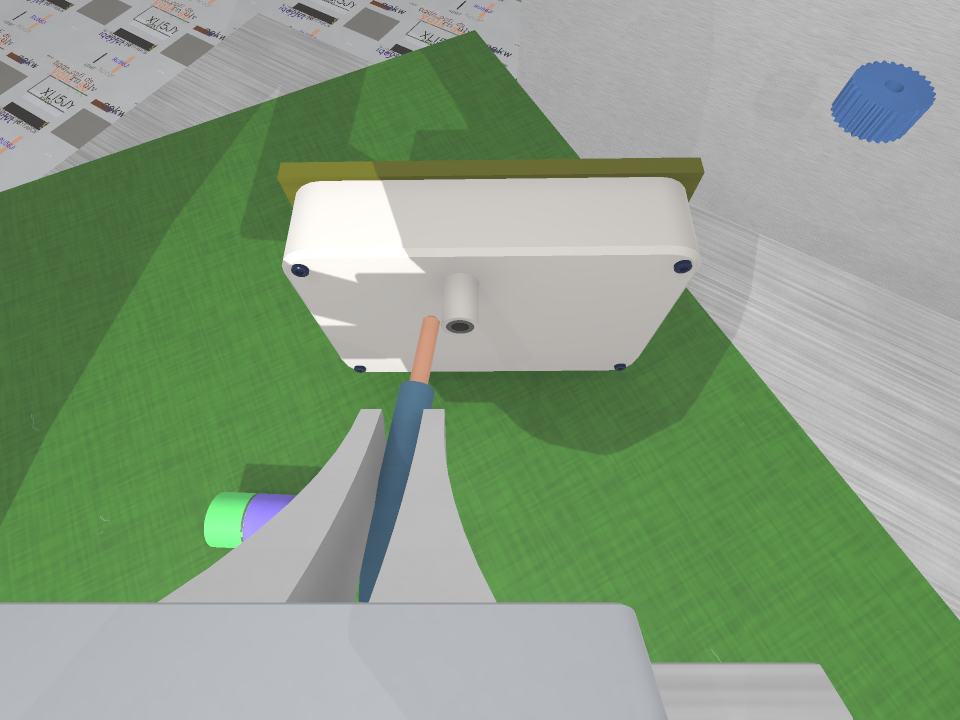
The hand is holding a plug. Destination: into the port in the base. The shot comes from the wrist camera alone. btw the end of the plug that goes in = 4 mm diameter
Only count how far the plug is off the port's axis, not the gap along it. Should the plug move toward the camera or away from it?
away
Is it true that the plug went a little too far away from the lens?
No
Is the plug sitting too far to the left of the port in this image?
Yes
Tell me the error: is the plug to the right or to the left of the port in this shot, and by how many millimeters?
To the left, 6.7 millimeters
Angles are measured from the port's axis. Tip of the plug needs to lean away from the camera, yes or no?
No
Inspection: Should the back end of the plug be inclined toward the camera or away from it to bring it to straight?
The back end should be inclined 4.3° away from the camera.
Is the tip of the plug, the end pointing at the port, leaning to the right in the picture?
Yes
